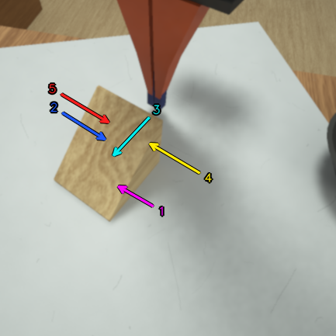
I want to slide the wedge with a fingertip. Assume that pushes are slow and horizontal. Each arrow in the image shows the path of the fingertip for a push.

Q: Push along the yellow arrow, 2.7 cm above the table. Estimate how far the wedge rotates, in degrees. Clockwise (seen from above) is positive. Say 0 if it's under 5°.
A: -11

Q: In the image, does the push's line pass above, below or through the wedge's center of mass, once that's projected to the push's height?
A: Above it

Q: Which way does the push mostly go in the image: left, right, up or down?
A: left

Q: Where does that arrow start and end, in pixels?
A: From (199, 172) to (150, 144)
